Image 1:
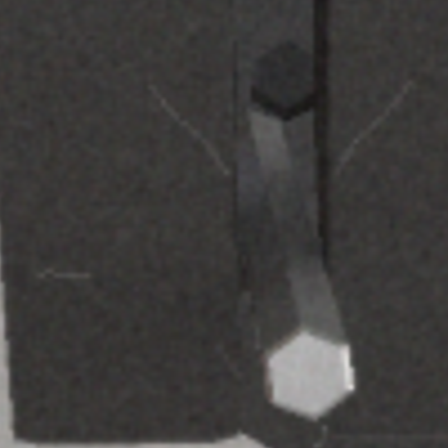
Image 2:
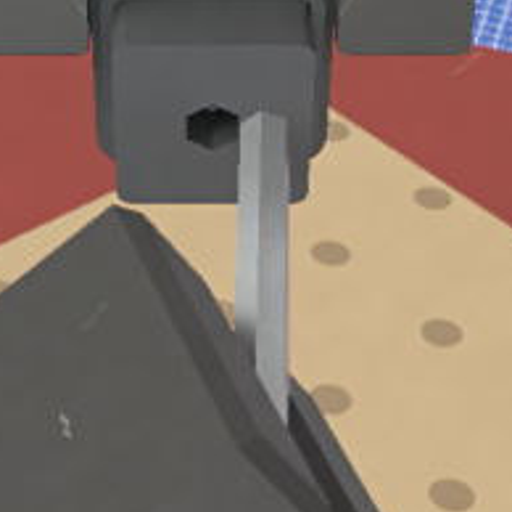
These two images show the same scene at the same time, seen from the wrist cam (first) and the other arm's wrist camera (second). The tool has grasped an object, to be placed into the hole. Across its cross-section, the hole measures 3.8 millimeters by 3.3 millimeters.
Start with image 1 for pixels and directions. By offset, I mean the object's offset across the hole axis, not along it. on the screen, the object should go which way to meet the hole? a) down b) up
b
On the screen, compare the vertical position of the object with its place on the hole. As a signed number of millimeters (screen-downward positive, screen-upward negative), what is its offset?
+2.8 mm
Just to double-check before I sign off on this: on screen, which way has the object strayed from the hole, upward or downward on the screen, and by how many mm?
Downward, 2.8 mm
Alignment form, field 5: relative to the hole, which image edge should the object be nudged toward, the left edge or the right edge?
Right edge
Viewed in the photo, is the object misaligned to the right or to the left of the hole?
Left
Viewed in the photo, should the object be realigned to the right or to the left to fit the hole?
Right
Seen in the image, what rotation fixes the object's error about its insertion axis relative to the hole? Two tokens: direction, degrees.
clockwise 10
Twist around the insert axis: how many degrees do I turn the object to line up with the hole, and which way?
10°, clockwise
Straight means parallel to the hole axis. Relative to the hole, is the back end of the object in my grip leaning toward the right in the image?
Yes
